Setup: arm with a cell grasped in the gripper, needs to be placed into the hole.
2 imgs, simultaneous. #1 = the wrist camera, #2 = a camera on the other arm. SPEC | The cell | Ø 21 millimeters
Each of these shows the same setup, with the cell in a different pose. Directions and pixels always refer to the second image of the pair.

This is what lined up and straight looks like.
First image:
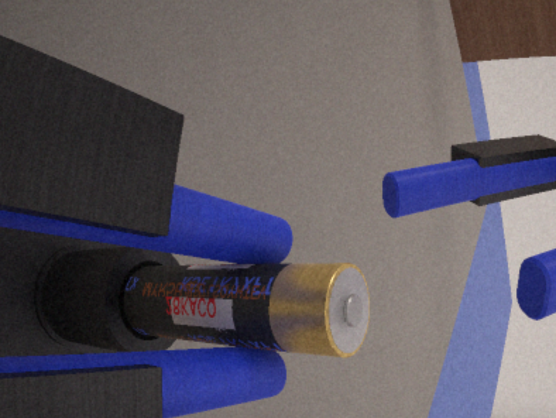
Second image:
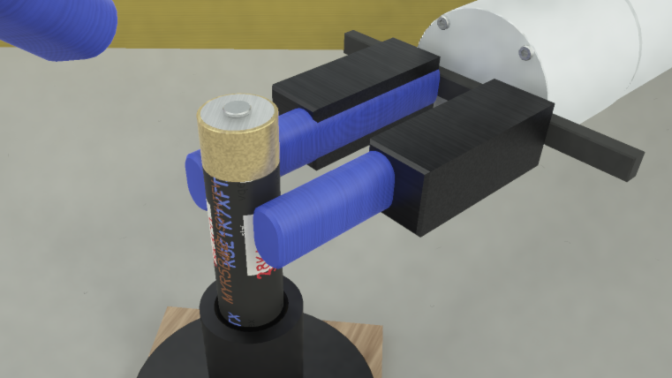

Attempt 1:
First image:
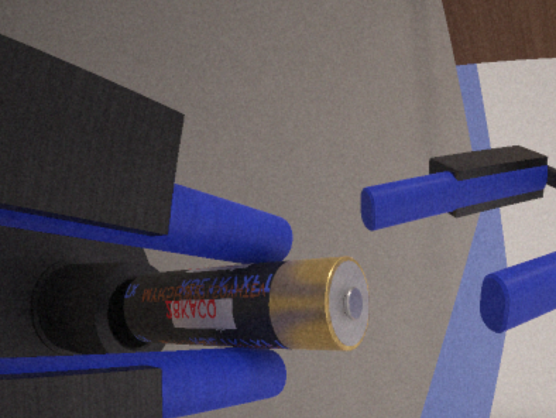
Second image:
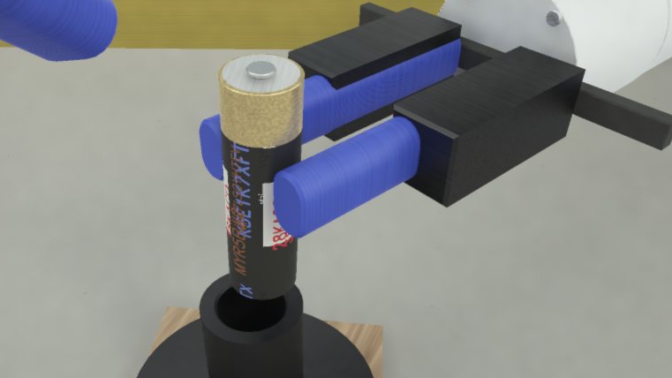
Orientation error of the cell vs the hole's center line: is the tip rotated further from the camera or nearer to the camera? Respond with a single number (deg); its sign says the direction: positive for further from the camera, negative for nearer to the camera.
2.5
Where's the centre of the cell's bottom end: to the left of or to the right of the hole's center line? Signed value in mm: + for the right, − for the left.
4.3
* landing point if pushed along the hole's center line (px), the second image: (264, 302)
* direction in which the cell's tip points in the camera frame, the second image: [-0.01, 0.74, 0.67]
